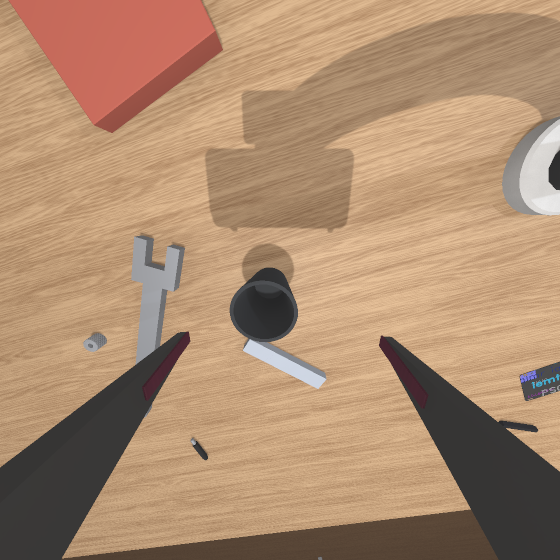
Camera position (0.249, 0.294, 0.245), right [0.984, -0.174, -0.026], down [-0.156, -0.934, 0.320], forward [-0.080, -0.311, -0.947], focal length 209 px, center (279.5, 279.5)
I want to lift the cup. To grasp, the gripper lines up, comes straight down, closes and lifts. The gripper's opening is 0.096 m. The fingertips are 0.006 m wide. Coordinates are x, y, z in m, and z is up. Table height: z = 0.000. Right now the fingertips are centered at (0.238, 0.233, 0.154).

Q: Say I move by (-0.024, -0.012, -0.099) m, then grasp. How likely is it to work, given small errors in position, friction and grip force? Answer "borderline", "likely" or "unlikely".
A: likely

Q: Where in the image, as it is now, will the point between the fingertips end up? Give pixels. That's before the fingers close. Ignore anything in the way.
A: (262, 293)
